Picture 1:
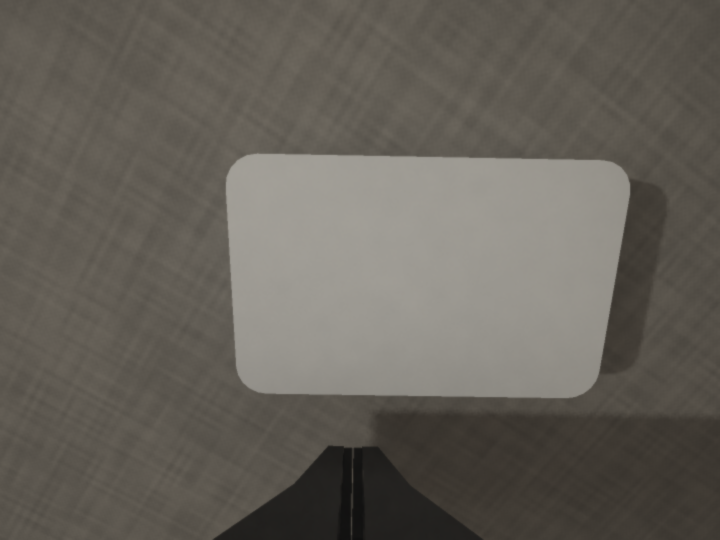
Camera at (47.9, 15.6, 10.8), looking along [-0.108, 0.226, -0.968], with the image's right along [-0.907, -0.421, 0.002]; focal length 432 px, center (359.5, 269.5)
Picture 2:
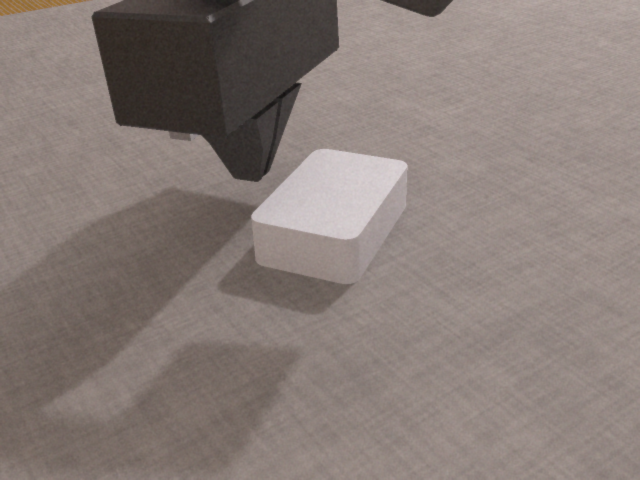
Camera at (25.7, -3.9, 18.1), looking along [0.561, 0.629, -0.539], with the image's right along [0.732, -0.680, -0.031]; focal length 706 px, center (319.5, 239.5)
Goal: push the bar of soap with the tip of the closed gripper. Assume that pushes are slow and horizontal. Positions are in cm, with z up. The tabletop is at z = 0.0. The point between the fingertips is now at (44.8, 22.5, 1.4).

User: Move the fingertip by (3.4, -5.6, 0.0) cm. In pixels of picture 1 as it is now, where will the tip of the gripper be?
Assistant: (320, 210)

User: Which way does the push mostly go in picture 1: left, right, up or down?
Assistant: up

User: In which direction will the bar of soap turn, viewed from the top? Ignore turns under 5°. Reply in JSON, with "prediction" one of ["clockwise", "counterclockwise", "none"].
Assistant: {"prediction": "clockwise"}

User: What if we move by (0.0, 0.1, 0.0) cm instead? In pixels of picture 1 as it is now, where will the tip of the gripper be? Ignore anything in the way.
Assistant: (350, 472)

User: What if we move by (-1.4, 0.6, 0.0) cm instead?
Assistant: (390, 504)

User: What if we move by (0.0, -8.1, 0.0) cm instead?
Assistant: (511, 173)

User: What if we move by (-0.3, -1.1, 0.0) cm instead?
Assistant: (383, 437)
